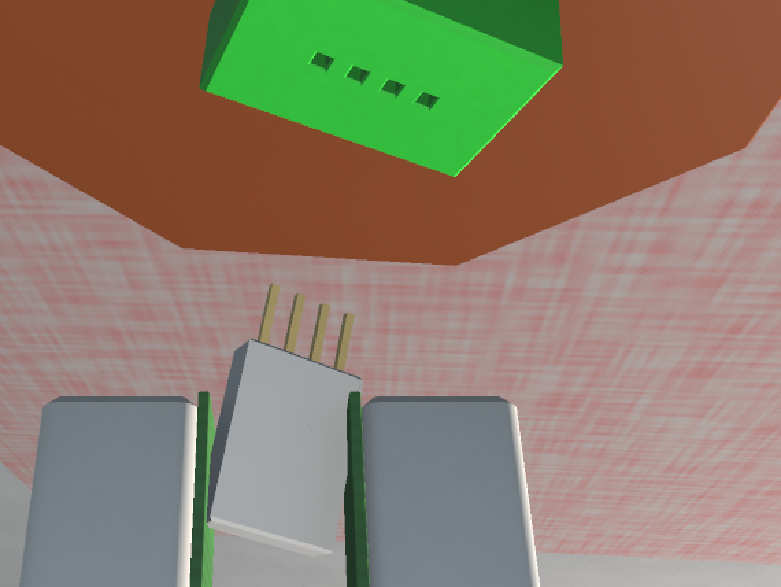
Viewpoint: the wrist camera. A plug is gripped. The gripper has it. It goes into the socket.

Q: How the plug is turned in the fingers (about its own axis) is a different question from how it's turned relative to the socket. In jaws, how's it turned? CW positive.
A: +25°

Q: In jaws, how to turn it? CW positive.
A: -25°

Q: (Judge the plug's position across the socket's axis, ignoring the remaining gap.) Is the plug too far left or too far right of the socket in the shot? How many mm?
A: Left, 3.6 mm

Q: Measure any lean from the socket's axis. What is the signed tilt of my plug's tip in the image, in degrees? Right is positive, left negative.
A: 7°

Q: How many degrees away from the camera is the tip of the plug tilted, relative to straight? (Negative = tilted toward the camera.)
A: -4°

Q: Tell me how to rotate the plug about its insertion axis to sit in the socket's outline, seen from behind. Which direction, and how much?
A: Counterclockwise, 3 degrees

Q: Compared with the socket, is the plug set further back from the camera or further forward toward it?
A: Further back
